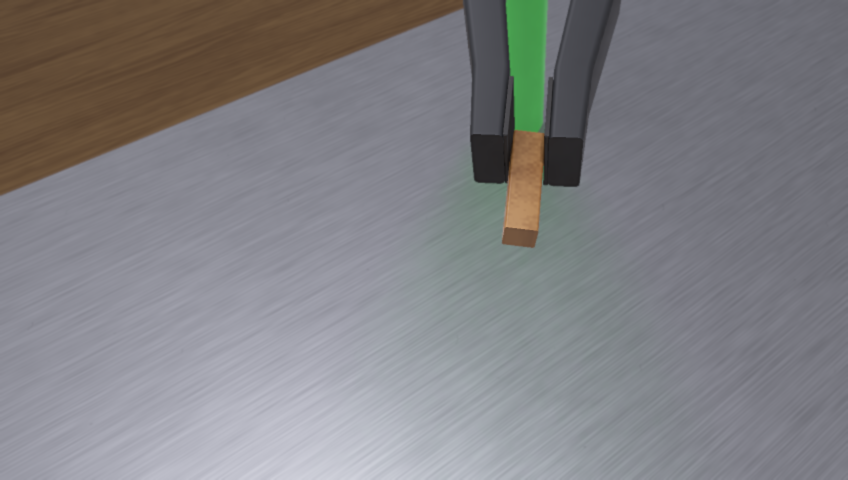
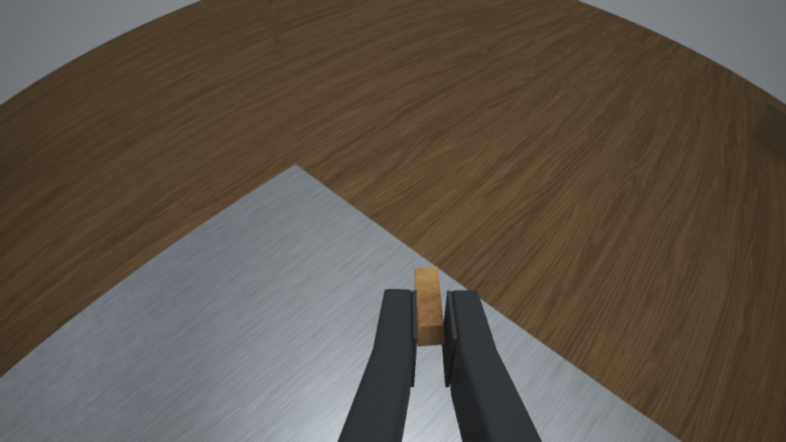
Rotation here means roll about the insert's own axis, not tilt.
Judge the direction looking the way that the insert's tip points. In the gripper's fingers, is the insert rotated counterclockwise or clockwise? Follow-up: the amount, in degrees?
counterclockwise, 7°

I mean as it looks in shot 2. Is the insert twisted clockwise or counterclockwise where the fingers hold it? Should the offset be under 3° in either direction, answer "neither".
counterclockwise

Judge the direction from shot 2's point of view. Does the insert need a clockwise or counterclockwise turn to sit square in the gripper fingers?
clockwise

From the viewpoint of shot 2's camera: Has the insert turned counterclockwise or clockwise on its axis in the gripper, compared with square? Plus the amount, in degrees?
counterclockwise, 7°
